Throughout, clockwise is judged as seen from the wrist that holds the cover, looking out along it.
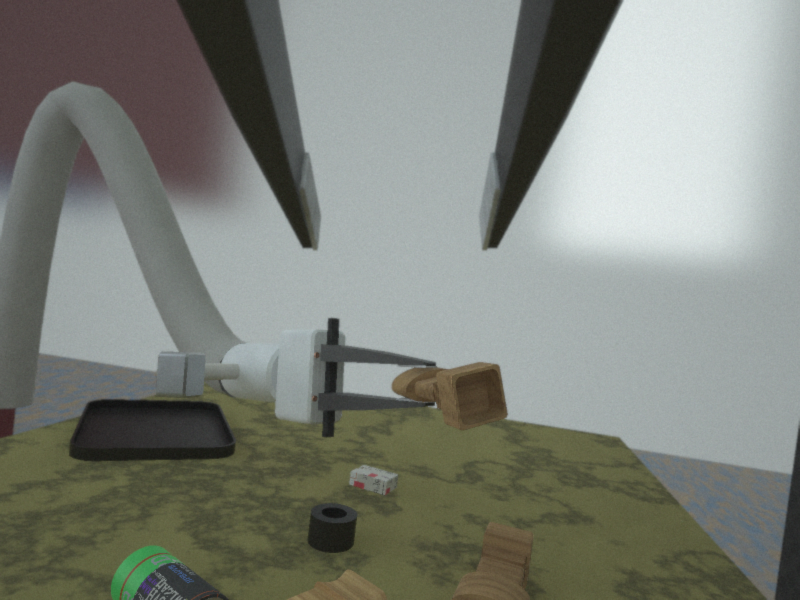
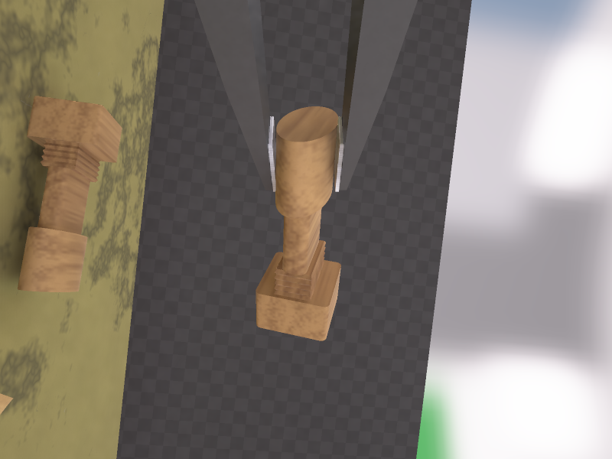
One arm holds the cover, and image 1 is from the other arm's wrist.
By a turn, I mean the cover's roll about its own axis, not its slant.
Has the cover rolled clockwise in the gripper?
yes
